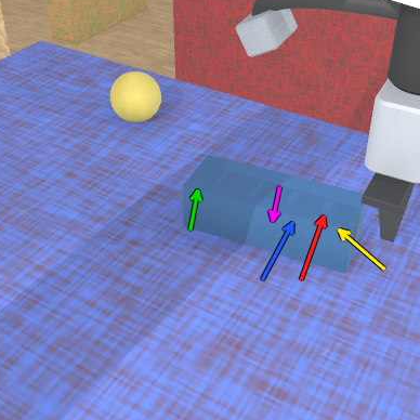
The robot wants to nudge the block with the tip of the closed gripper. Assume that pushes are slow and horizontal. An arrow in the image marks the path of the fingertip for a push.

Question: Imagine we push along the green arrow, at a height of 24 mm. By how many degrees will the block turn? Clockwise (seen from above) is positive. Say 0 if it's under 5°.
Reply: 20
